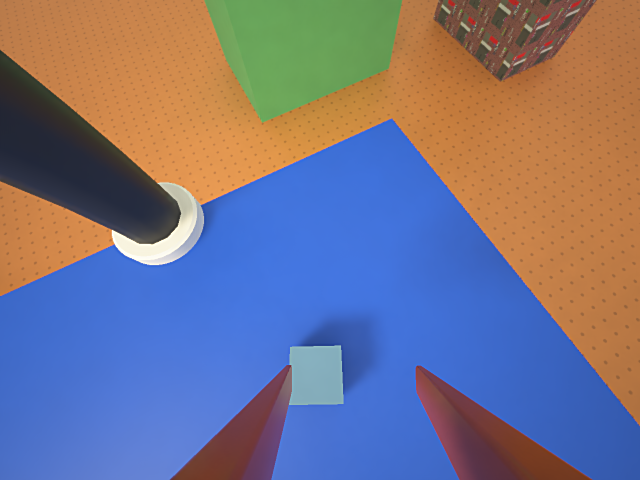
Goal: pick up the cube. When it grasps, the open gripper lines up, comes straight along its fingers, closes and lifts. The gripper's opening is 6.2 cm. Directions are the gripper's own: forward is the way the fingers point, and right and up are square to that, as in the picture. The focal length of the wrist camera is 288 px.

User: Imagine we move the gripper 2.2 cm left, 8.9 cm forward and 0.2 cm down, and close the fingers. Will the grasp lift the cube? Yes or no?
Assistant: No

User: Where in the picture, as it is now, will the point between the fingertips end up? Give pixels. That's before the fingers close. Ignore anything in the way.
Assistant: (318, 330)
